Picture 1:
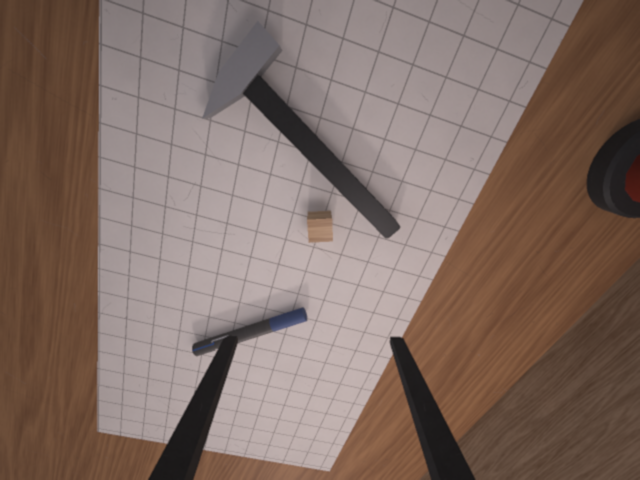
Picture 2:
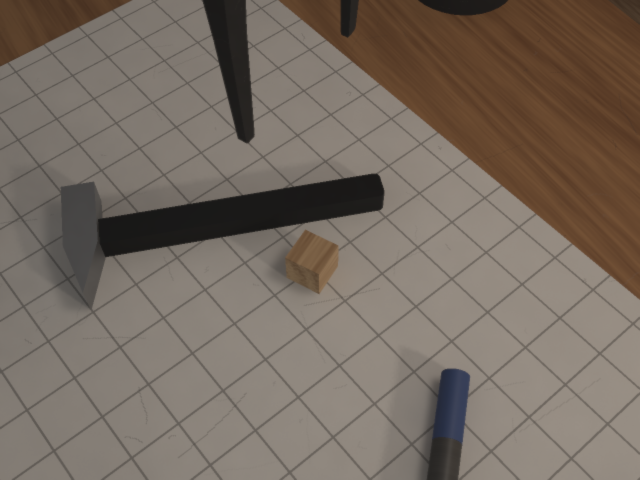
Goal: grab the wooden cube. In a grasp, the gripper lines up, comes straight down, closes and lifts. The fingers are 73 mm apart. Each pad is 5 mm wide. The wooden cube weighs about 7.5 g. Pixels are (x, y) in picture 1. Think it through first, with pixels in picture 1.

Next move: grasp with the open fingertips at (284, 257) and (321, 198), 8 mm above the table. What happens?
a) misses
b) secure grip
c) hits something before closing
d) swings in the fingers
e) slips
Way in: clear.
The fingers overlap it by 15 mm from their tips.
They meet a corner or a slope.
That's too steep for friction to hold.
Answer: e
